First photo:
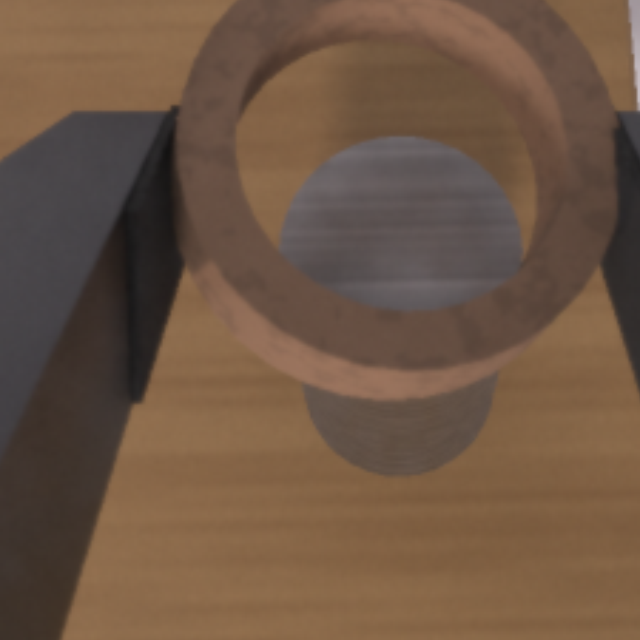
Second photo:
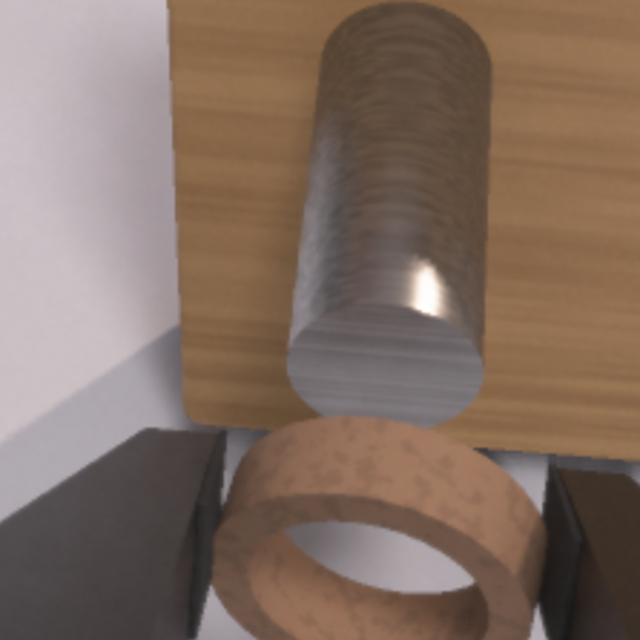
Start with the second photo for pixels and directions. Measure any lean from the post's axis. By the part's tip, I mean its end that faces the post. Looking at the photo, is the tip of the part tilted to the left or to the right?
To the right.

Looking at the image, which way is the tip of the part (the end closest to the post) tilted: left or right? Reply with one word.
right

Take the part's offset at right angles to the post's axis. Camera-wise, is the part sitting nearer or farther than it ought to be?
nearer

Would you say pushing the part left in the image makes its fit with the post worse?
No
